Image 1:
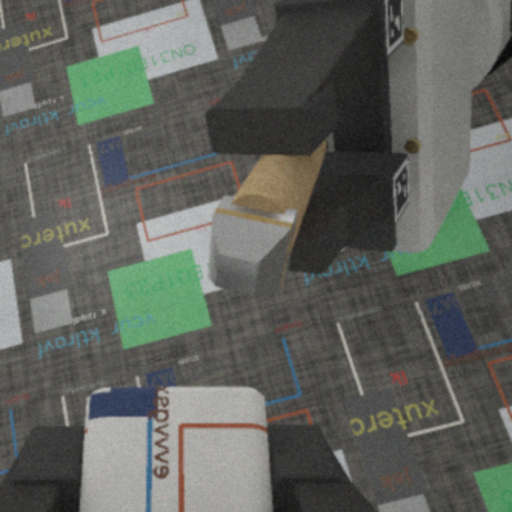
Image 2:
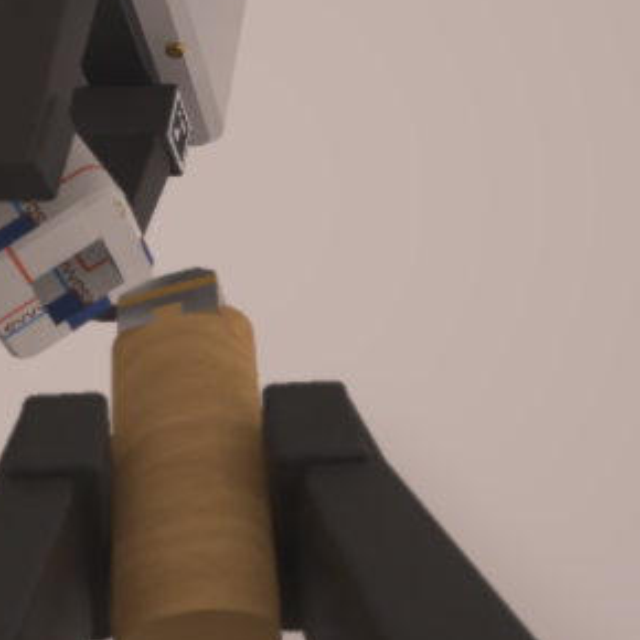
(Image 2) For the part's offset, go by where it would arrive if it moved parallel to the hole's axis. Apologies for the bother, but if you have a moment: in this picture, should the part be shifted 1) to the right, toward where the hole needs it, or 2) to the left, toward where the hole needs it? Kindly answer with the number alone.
2
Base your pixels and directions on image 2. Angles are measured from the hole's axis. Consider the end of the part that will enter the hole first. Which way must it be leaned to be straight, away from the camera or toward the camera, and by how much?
Toward the camera, 24°
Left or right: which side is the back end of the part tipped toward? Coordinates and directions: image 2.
Left
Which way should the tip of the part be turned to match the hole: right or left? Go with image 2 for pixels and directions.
Left
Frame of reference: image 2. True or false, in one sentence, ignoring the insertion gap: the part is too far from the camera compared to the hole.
False, it is not too far from the camera.
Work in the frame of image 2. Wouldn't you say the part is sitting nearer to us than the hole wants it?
Yes
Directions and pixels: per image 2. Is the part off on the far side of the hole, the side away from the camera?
No
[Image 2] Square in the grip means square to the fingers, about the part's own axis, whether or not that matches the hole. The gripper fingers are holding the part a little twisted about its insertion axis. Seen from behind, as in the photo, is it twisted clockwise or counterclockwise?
Counterclockwise
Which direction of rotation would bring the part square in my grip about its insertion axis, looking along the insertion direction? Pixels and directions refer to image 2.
Clockwise
